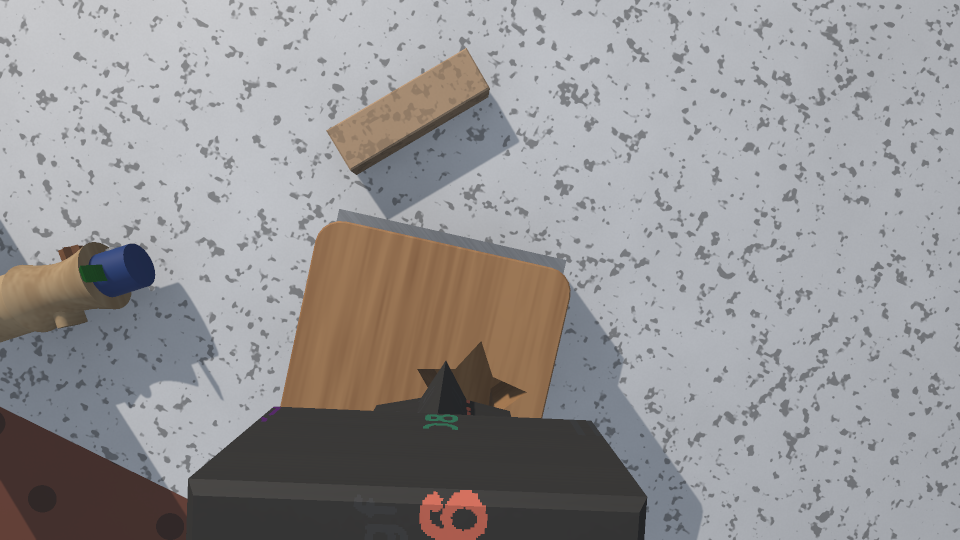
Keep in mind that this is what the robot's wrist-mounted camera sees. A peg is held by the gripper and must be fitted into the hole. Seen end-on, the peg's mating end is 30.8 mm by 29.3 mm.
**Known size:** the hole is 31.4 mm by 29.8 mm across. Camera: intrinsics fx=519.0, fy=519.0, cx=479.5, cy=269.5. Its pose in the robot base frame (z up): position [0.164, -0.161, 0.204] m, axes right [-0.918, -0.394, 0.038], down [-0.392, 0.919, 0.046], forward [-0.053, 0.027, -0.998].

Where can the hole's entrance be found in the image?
[468, 398]
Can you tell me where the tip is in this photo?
[442, 429]
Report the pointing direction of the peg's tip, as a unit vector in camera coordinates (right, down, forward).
[-0.03, -0.04, 1.00]
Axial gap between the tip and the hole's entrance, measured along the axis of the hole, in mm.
24.2 mm
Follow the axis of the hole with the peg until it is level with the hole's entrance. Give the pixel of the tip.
[445, 398]
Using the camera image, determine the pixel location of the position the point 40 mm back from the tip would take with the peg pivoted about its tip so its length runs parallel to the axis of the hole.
[433, 520]
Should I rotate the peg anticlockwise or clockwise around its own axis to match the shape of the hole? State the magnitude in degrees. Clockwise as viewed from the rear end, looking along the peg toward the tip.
Clockwise, 10 degrees
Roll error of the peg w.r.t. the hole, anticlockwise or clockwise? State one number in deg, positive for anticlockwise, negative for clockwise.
10
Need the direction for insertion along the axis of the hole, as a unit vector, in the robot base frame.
[0.00, 0.00, -1.00]
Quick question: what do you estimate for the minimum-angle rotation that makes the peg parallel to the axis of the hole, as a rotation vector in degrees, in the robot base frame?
[0, 0, 0]
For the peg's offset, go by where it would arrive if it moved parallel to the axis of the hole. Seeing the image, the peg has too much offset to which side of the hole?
The left
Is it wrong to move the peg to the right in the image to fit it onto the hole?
No
